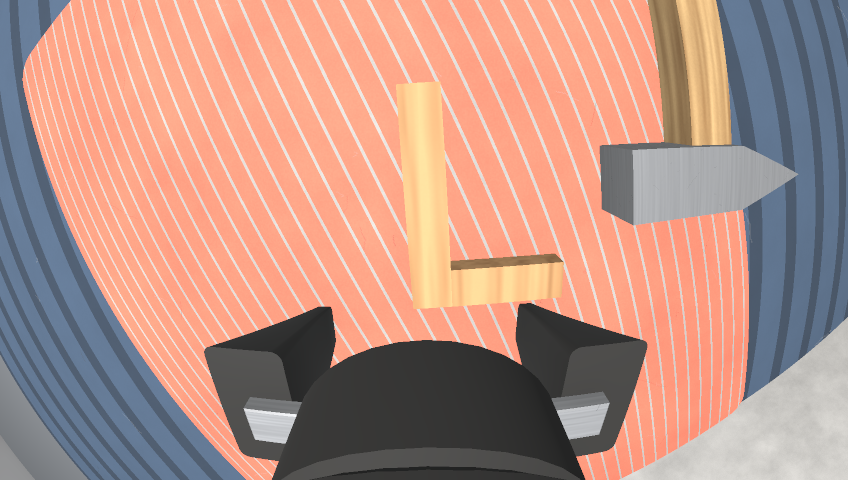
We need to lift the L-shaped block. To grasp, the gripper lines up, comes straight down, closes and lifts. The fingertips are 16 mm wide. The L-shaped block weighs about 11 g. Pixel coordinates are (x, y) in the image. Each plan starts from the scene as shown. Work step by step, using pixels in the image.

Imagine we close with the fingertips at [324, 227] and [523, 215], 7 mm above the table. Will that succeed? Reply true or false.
Way in: clear.
The fingers overlap it by 3 mm from their tips.
Width at the pads: 14 mm
Once gripped, the pads press on it head-on.
Weight: about 11 g
Center of mass: [455, 228], 11 mm horizontally from the middle of where it's gripped
The pads can hold that.
Answer: true

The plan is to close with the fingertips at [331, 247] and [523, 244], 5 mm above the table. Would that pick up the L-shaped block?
Way in: a finger hits the L-shaped block at [526, 264].
Answer: No

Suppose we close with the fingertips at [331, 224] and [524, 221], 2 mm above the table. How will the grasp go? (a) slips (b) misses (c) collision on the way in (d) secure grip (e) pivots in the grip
Way in: clear.
The fingers overlap it by 8 mm from their tips.
Width at the pads: 14 mm
Once gripped, the pads press on it head-on.
Weight: about 11 g
Center of mass: [455, 228], 10 mm horizontally from the middle of where it's gripped
The pads can hold that.
Answer: d

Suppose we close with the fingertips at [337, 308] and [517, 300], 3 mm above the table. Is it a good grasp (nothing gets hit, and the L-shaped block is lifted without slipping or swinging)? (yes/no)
Way in: a finger hits the L-shaped block at [523, 294].
Answer: no

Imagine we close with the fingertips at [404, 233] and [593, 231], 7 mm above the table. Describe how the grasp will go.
Way in: a finger hits the hammer at [633, 221].
Answer: A finger hits the hammer on the way in.
